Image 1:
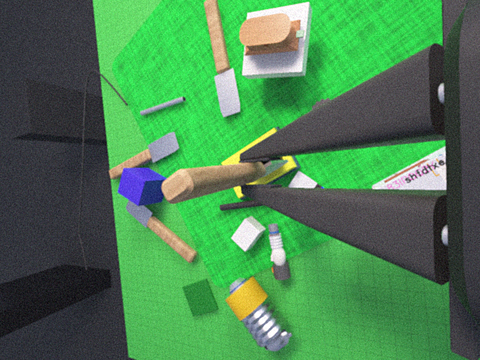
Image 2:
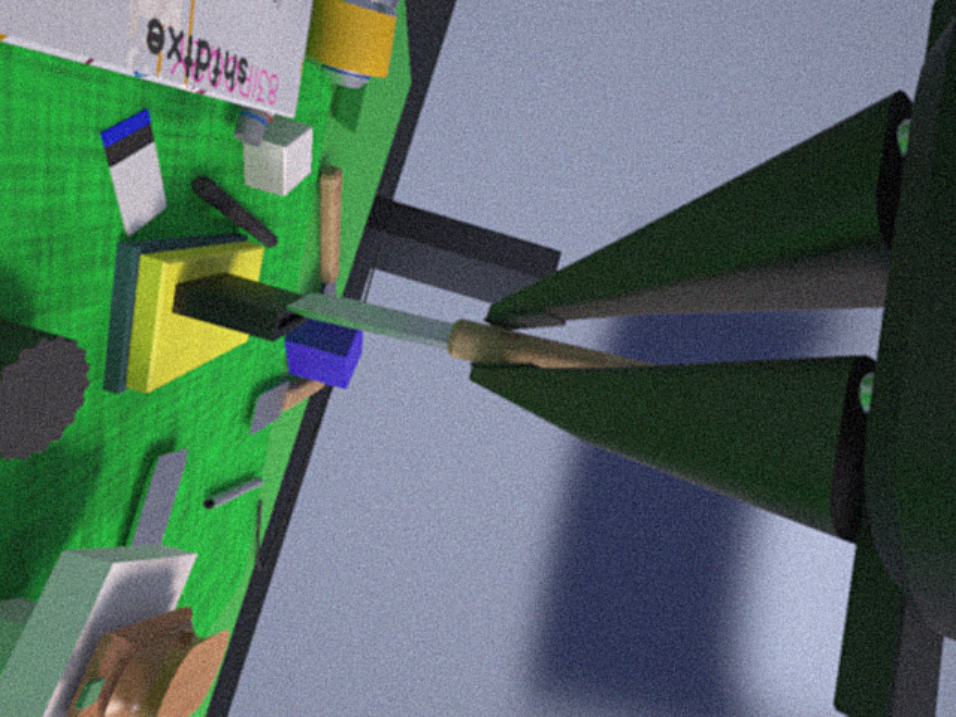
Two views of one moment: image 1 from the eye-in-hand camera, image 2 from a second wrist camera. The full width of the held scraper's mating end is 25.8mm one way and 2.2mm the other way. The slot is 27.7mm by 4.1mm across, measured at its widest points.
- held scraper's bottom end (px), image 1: (277, 167)
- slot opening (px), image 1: (255, 166)
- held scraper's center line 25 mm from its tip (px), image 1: (267, 169)
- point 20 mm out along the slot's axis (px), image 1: (246, 167)
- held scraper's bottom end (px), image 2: (300, 300)
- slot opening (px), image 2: (293, 317)
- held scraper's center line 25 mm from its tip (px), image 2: (376, 318)
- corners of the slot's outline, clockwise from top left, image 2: (279, 320), (308, 305), (306, 315), (277, 331)
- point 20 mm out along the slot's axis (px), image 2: (347, 333)
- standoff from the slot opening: 7.4 mm
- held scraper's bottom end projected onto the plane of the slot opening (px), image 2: (277, 293)
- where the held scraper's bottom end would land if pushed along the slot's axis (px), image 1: (280, 167)

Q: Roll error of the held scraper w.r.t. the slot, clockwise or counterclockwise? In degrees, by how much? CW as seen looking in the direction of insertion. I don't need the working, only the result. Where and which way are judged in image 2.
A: 1.3 deg counterclockwise

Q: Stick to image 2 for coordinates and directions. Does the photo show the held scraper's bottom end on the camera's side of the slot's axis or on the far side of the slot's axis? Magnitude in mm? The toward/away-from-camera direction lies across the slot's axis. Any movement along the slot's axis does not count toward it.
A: 23.2 mm to the camera's side

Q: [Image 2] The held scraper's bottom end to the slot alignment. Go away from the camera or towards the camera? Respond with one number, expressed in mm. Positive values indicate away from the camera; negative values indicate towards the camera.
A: 23.2

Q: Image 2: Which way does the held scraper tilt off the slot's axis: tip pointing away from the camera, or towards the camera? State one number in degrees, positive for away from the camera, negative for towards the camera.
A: 1.1

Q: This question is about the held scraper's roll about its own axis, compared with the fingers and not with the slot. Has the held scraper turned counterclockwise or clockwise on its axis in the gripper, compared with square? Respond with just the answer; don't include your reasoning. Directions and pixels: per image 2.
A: counterclockwise

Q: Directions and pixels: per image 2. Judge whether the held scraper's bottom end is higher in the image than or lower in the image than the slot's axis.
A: higher

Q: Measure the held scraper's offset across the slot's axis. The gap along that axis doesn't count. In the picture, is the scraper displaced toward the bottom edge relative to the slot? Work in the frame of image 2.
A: No
